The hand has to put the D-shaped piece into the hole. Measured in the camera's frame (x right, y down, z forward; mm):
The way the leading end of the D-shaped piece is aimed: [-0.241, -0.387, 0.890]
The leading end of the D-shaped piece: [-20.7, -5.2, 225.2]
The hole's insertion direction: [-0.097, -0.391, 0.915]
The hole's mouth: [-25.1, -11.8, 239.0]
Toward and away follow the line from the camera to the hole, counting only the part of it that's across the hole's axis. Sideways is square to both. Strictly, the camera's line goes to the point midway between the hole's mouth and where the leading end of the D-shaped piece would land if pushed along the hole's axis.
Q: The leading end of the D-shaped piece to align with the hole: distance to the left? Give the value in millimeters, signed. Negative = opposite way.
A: 3
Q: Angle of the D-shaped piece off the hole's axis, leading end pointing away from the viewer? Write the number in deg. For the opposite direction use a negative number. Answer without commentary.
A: 0
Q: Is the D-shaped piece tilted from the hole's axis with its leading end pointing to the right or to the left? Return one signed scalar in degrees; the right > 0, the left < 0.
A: -8
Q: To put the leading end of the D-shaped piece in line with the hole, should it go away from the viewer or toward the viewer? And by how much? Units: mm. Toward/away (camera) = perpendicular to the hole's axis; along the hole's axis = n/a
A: toward, 1 mm
